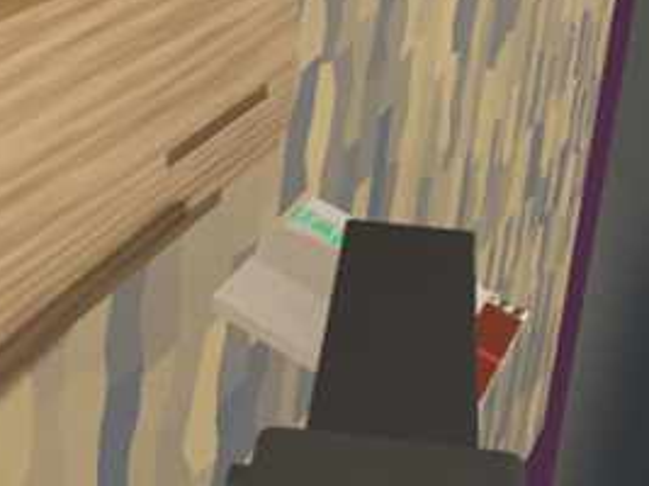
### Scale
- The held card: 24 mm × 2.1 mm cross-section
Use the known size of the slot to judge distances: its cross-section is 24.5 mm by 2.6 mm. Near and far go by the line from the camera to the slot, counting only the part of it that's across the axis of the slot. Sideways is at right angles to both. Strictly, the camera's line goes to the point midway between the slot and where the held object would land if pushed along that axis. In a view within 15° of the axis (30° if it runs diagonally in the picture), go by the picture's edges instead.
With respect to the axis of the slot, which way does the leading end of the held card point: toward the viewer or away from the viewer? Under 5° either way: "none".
toward
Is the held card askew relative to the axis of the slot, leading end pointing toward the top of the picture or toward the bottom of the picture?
up
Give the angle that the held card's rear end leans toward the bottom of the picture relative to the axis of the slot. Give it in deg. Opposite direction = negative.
9
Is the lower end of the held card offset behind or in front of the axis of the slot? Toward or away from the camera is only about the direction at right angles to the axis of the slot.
in front
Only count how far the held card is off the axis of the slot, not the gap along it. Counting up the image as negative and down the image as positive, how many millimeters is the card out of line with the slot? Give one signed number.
+13.0 mm
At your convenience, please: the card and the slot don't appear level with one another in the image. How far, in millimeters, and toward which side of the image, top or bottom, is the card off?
Toward the bottom, 13.0 mm
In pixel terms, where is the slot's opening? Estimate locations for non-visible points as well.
(220, 123)
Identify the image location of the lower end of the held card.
(264, 247)
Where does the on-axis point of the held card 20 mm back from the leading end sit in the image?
(403, 327)
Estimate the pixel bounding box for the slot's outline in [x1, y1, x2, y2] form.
[165, 81, 268, 171]
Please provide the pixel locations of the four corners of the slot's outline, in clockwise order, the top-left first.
(166, 152), (268, 81), (267, 97), (165, 171)
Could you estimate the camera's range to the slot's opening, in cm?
15.2 cm
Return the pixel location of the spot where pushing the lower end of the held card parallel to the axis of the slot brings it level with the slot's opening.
(179, 217)
